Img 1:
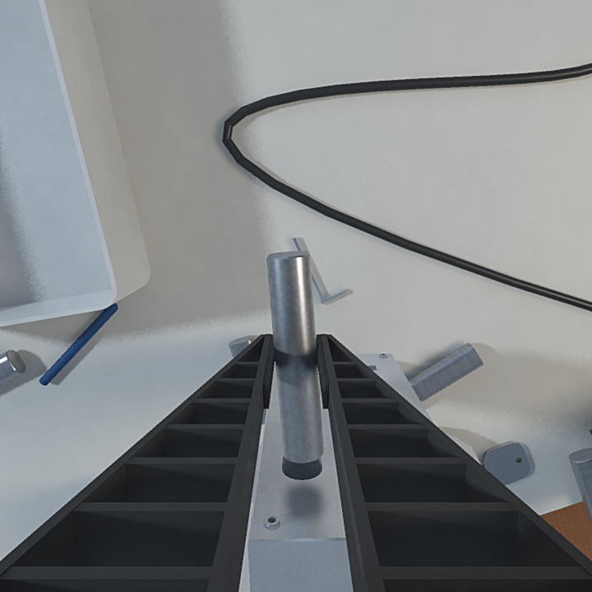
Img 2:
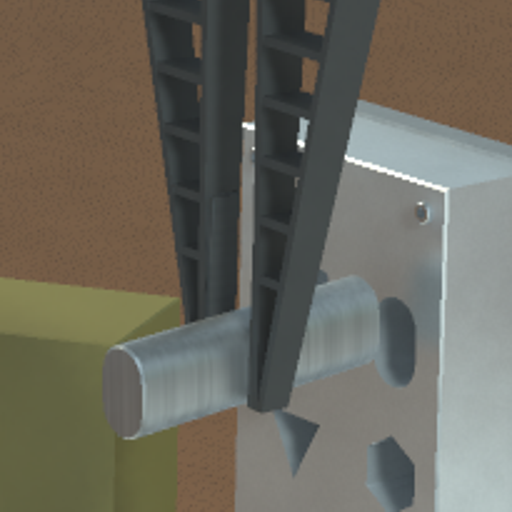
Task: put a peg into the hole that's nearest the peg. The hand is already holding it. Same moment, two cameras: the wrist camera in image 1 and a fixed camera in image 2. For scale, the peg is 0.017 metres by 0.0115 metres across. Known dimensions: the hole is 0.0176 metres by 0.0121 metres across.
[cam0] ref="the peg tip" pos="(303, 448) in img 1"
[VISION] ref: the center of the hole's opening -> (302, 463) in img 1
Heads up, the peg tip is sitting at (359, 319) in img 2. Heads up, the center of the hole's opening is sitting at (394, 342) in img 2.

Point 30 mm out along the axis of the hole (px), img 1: (299, 369)
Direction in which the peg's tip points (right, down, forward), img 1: [0.08, 0.98, 0.18]
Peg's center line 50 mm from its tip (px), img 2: (149, 384)
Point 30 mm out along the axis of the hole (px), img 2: (268, 374)
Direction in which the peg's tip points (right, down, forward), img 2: [0.64, -0.14, 0.76]
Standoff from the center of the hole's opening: 8.3 mm
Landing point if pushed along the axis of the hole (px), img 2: (393, 311)
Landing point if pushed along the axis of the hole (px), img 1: (304, 474)
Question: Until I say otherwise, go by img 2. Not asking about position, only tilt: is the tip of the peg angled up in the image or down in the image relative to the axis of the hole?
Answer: Up
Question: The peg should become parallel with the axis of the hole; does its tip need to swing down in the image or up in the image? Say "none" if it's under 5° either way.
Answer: none
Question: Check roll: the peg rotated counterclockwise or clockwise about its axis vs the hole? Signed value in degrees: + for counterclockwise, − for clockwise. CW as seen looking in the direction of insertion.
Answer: 0
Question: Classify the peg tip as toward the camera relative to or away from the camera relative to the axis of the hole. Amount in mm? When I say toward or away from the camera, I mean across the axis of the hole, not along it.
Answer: Toward, 1.8 mm
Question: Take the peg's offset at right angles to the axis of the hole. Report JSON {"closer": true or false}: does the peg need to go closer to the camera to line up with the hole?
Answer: {"closer": false}
